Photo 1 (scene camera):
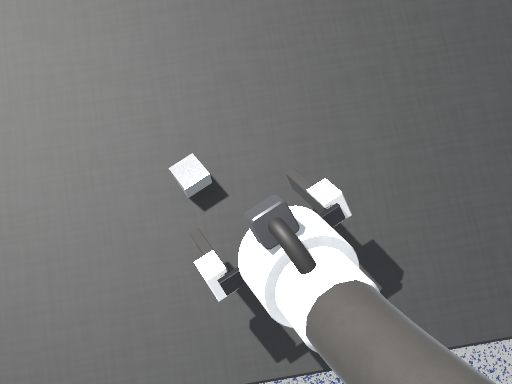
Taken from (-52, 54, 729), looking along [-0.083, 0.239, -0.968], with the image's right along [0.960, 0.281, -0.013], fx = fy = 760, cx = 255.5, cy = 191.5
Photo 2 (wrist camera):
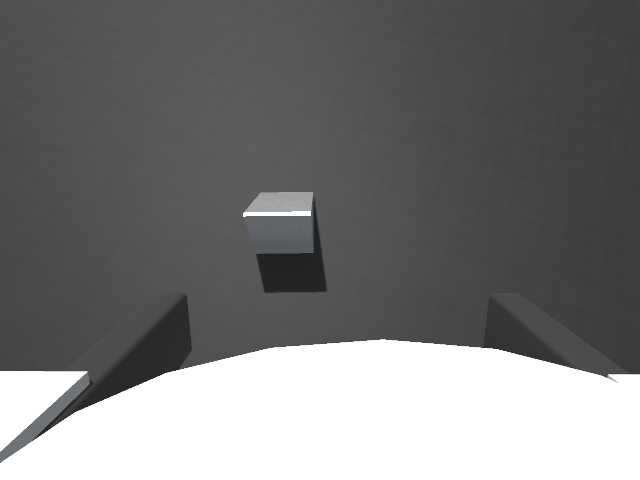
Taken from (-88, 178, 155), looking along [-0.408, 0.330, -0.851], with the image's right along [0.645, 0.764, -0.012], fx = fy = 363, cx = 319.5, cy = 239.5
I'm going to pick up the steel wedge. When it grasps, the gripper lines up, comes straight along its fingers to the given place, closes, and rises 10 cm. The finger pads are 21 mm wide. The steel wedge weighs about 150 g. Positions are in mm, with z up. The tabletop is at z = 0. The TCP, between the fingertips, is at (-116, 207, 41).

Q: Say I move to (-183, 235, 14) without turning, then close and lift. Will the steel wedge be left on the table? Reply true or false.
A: false

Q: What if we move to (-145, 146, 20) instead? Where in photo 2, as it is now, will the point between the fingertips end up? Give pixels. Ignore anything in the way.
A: (152, 388)

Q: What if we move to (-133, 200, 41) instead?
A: (287, 296)
